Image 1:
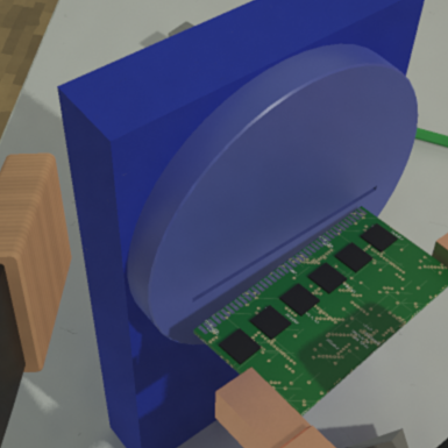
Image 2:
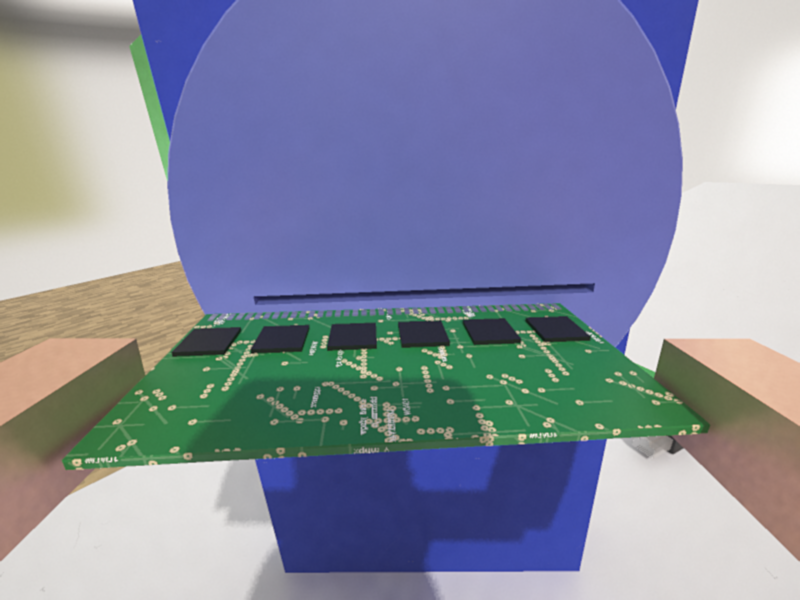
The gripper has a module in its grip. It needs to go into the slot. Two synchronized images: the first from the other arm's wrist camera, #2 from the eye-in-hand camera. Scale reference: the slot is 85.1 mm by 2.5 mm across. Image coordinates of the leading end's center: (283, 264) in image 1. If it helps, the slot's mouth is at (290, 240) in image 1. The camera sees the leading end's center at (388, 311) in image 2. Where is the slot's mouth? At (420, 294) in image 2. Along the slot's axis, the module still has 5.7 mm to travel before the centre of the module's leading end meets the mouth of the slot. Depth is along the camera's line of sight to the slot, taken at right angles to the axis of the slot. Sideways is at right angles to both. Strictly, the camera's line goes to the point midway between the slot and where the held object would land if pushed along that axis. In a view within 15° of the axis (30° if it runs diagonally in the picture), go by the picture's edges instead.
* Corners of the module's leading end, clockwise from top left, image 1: (197, 326), (357, 208), (357, 211), (197, 329)
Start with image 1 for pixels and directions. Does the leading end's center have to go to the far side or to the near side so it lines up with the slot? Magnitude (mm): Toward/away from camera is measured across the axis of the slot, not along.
2.5 mm to the far side
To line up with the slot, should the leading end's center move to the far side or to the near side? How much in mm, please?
2.5 mm to the far side
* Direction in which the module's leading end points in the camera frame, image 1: [-0.71, -0.55, 0.44]
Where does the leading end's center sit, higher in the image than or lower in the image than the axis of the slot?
Lower
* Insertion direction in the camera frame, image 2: [0.03, -0.39, 0.92]
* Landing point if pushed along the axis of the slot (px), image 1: (272, 254)
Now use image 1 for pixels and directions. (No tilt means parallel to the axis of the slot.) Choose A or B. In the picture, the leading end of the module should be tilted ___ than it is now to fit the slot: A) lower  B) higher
B
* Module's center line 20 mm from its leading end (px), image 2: (394, 352)
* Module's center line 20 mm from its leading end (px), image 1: (326, 298)
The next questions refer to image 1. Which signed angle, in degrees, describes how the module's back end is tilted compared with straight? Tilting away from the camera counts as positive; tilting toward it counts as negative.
+2°
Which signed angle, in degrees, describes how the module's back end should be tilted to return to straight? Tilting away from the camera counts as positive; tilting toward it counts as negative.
-2°
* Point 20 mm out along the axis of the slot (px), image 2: (423, 331)
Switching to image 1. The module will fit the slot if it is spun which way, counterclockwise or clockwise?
counterclockwise
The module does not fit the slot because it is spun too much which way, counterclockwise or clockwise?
clockwise
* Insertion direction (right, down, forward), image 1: [-0.63, -0.62, 0.47]
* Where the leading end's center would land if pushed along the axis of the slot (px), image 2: (390, 301)
